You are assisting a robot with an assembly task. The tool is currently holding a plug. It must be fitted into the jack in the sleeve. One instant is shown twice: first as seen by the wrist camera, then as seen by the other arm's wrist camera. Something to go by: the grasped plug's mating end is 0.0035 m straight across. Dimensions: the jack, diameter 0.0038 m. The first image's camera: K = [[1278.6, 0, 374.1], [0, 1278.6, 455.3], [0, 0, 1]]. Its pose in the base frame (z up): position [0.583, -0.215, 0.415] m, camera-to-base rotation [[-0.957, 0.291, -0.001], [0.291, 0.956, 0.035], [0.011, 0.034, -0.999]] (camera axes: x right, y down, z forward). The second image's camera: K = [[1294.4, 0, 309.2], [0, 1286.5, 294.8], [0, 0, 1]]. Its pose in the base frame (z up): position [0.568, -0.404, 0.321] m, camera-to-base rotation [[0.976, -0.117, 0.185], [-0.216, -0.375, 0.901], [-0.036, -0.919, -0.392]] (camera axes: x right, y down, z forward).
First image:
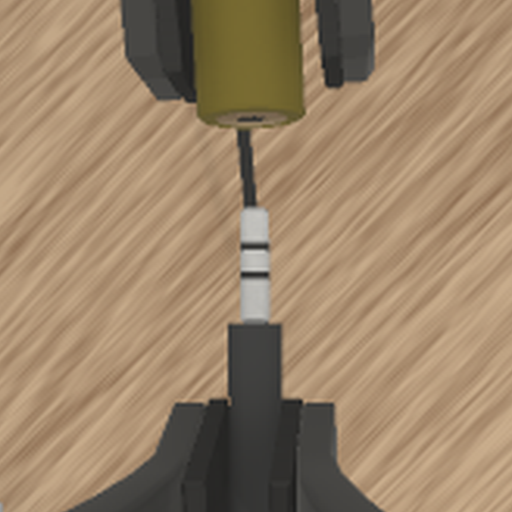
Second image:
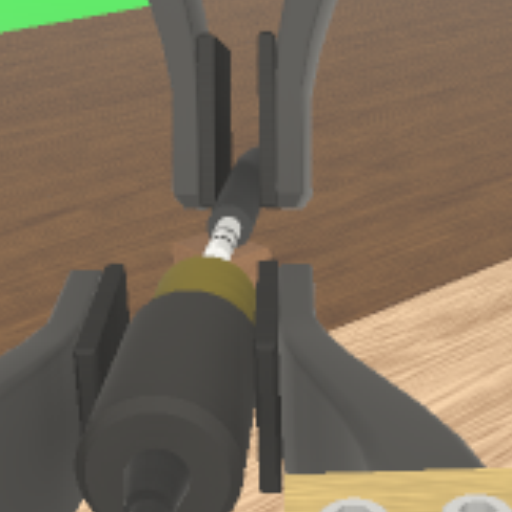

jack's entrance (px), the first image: (251, 119)
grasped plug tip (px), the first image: (254, 208)
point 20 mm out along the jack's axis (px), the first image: (260, 283)
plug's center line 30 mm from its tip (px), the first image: (256, 454)
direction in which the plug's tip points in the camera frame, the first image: [0.00, -1.00, -0.06]
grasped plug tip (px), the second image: (215, 260)
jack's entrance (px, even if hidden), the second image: (206, 303)
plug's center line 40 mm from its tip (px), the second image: (251, 177)
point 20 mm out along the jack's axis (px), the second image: (221, 251)
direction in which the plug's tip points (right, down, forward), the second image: [-0.08, 0.36, -0.93]
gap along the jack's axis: 11 mm
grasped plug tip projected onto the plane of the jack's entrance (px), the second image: (206, 289)
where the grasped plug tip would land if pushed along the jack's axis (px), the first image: (249, 115)
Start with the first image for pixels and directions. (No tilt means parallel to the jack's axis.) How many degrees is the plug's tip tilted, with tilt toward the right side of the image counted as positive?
3°
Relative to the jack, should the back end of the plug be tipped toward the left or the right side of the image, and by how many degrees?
Toward the right side, 3 degrees
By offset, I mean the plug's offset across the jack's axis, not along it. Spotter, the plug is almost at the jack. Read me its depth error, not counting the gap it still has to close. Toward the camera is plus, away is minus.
+2 mm
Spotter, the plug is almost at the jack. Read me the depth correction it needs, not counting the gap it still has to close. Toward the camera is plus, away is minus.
-2 mm
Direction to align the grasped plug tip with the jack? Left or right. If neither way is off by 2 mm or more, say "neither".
neither
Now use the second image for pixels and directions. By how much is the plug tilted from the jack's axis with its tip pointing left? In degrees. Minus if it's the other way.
+3
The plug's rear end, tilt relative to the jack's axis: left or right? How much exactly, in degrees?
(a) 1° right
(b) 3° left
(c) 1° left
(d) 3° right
d
